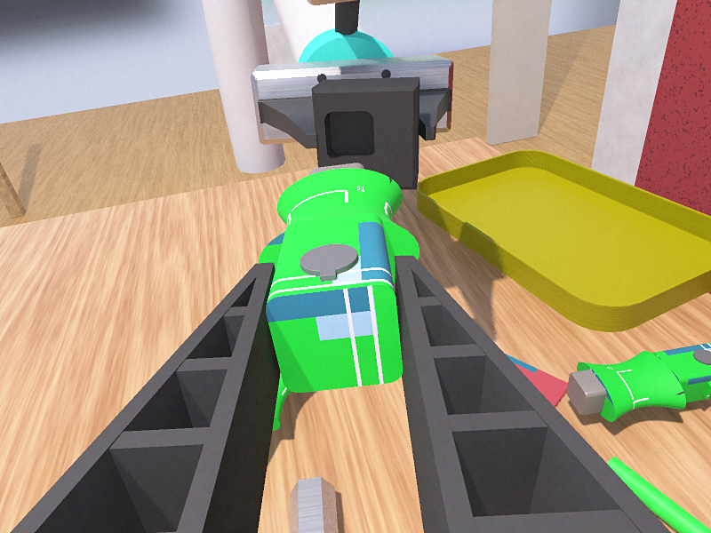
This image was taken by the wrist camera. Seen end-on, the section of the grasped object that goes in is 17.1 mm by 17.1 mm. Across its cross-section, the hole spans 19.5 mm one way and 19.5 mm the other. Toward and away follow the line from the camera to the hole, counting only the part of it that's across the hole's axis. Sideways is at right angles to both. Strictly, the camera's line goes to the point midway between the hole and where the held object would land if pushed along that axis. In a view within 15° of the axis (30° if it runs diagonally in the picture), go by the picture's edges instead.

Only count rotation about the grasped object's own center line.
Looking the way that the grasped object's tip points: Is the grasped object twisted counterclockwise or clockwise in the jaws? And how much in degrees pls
4° counterclockwise
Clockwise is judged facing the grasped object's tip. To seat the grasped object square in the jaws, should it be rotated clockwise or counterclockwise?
counterclockwise
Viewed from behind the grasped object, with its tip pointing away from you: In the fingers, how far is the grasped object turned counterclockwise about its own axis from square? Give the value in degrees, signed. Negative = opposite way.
4
